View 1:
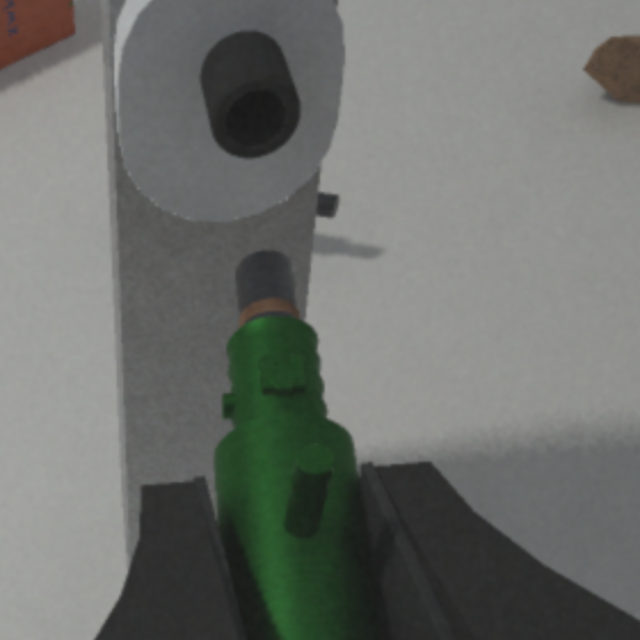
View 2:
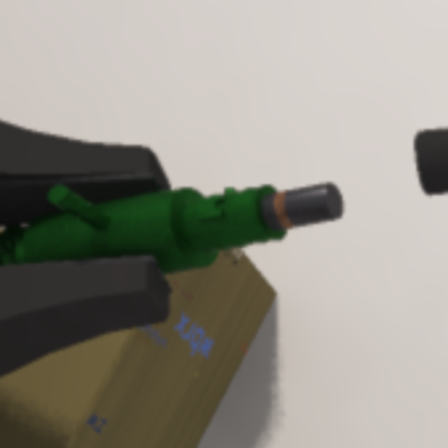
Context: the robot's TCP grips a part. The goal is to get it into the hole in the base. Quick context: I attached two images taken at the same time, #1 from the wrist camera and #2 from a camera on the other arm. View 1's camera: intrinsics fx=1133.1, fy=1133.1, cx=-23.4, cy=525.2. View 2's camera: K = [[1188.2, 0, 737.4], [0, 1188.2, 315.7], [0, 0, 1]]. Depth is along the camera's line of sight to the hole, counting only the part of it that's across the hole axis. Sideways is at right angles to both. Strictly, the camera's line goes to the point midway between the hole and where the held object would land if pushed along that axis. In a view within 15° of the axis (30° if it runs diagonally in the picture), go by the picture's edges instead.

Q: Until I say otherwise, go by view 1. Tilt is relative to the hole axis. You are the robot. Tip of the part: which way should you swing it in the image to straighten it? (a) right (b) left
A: b

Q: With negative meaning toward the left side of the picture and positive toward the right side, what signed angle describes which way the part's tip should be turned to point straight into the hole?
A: -6°

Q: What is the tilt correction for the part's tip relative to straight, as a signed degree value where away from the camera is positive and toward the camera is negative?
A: +12°

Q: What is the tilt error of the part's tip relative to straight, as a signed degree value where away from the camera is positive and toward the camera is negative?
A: -12°

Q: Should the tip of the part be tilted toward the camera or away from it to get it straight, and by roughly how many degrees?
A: Away from the camera, 12°

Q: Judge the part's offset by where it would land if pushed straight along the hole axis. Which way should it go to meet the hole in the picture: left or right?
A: Right

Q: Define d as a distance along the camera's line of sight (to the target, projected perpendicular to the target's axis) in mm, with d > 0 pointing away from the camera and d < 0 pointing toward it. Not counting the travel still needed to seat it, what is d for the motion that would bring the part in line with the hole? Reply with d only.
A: -7.4

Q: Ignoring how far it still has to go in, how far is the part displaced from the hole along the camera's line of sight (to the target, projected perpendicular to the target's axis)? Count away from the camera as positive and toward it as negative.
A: +7.4 mm
